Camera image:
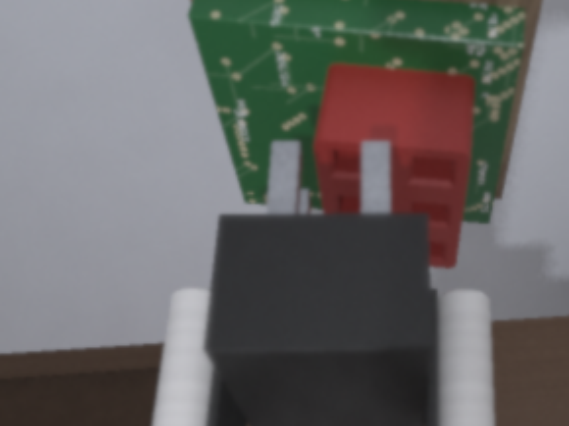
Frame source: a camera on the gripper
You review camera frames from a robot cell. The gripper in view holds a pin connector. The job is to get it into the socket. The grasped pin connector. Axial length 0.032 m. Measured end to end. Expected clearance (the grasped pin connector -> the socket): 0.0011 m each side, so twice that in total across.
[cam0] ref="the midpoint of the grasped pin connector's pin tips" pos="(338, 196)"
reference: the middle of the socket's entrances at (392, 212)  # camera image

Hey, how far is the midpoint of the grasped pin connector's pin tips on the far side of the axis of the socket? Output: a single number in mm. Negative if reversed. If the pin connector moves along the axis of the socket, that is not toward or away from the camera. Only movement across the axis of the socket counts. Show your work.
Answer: Leading end at (338, 196), socket at (392, 212)
Gap along the axis ≈ 4.6 mm
Pushed straight in, it lands at (342, 171)
Its miss has a component of 32.8 px to the near side
Scale that way ≈ 3.51 px/mm
Offset = 32.8 / 3.51 = 9.3 mm
Final answer: -9.3
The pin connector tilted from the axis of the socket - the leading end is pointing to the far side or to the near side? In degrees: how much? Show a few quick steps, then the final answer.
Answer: Leading end at (338, 196)
30 mm back along its center line: (331, 389)
If it were straight, that would be at (306, 386)
The difference has a component of 1.2 px to the far side
At about 2.58 px/mm, that's 1.2 / 2.58 = 0.5 mm
Its tail end leans asin(0.5 / 30) = 1° that way, so its leading end points to the near side
Final answer: near side, 1 degree
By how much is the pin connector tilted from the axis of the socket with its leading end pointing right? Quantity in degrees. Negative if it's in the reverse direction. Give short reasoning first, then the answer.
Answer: Leading end at (338, 196)
30 mm back along its center line: (331, 389)
If it were straight, that would be at (306, 386)
The difference has a component of 25.3 px right
At about 7.7 px/mm, that's 25.3 / 7.7 = 3.3 mm
Its tail end leans asin(3.3 / 30) = 6° that way, so its leading end points left
Final answer: -6
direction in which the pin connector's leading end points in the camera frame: [-0.04, -0.88, 0.48]
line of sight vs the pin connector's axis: 58 degrees
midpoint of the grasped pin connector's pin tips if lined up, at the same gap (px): (389, 235)
